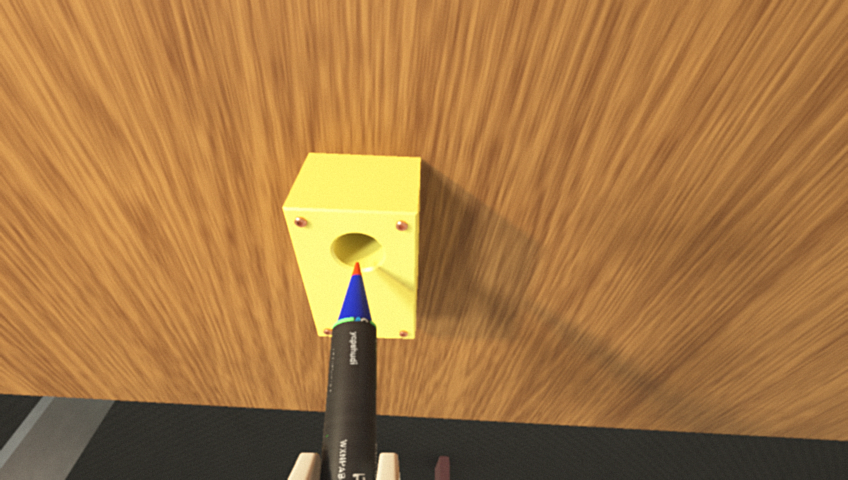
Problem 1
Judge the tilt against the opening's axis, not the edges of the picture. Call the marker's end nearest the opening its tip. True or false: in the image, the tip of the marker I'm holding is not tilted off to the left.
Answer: False
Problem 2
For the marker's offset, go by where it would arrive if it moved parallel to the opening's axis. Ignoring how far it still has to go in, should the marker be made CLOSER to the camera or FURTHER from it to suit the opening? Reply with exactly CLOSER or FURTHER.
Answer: CLOSER
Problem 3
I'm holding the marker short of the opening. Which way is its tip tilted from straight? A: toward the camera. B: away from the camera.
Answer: A
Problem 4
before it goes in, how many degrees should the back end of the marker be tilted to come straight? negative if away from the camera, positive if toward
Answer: +7°
